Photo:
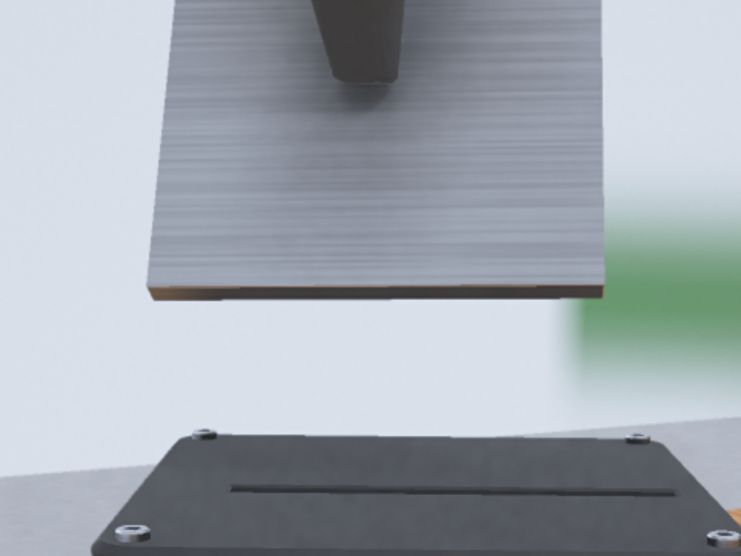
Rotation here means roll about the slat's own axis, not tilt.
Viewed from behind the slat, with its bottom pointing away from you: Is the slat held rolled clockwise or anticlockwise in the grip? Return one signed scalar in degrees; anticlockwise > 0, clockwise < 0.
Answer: +23
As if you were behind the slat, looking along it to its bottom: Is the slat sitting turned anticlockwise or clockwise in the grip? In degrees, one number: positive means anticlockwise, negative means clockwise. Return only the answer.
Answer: +23
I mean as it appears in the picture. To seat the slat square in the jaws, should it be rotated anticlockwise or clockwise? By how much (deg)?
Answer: Anticlockwise, 23°
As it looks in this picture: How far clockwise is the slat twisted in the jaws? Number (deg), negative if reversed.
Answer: +23
